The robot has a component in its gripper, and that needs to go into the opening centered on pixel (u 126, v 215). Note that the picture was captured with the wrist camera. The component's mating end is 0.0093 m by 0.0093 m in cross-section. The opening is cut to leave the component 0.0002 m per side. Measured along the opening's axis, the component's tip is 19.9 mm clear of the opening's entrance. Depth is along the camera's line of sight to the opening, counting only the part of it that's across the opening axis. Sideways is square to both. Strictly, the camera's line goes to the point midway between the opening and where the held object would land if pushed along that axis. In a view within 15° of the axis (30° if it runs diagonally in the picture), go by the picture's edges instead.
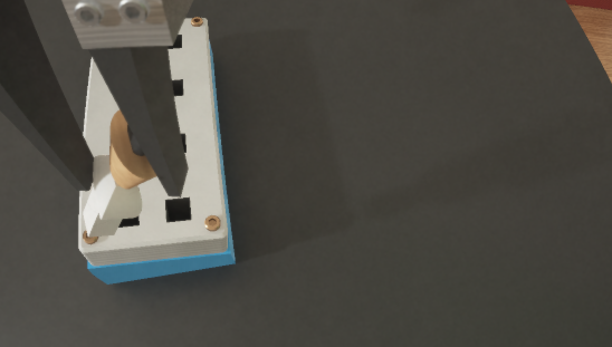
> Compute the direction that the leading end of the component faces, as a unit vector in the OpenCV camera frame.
[-0.57, 0.51, 0.64]
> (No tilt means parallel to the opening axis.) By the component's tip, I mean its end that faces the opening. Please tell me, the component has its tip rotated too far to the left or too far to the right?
Too far to the left.
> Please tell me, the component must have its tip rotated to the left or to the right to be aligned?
To the right.
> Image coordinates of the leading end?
(98,224)
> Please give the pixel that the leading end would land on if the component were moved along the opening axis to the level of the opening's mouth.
(111,246)
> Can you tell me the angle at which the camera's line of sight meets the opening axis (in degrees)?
27.5°
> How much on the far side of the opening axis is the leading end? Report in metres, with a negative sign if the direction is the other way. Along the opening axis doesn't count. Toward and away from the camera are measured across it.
-0.0083
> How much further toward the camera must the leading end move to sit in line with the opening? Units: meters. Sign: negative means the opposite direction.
-0.0083
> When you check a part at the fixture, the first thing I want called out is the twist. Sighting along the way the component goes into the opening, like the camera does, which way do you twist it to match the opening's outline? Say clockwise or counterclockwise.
clockwise
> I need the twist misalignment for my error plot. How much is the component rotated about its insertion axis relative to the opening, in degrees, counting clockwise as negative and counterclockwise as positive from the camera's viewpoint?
12.2°
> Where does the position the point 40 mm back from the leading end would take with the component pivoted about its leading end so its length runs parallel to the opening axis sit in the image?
(62,162)
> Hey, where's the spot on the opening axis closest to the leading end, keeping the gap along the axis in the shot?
(116,190)
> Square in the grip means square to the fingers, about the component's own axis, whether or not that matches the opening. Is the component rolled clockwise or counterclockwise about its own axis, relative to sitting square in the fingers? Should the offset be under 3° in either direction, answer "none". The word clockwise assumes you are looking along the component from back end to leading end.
counterclockwise
